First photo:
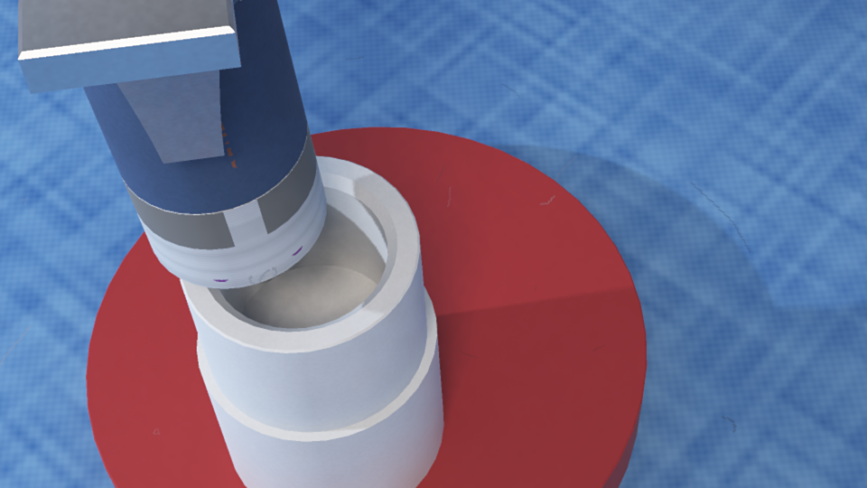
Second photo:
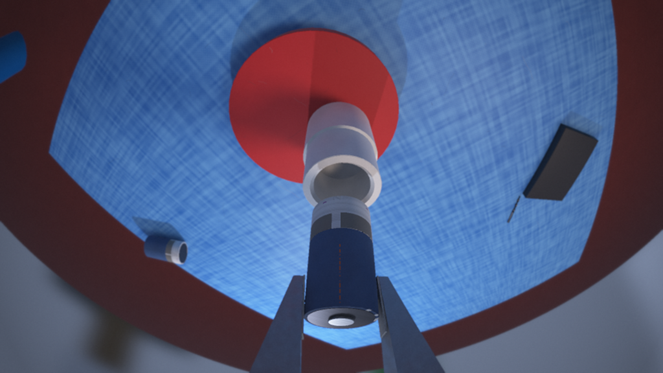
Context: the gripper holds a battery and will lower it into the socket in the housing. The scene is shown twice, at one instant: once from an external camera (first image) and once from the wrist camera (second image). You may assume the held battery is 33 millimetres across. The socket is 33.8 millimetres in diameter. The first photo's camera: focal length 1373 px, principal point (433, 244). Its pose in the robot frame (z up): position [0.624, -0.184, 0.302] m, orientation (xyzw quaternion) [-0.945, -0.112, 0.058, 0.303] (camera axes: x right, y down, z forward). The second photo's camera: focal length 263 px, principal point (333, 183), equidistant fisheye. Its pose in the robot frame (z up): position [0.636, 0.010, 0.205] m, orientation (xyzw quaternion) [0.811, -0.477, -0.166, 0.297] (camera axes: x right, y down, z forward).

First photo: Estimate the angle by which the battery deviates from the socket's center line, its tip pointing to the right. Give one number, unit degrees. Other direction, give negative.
3

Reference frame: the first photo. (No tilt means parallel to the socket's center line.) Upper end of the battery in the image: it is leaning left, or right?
left

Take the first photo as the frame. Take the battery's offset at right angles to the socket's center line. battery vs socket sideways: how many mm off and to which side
10 mm, left

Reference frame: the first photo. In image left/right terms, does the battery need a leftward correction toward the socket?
No

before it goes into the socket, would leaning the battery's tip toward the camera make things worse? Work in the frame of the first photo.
yes

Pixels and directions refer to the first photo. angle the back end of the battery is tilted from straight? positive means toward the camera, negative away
-2°
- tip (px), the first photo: (238, 216)
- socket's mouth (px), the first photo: (298, 248)
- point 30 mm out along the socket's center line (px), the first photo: (277, 147)
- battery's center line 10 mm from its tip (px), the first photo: (226, 181)
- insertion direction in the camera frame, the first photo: [0.04, 0.58, 0.81]
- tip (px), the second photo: (341, 215)
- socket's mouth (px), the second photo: (342, 188)
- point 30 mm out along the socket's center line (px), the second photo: (344, 227)
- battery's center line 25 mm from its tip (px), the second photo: (341, 252)
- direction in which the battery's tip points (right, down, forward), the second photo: [0.01, -0.67, 0.74]
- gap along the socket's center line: 13 mm
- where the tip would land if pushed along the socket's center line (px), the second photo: (340, 200)
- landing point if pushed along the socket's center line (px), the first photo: (248, 256)
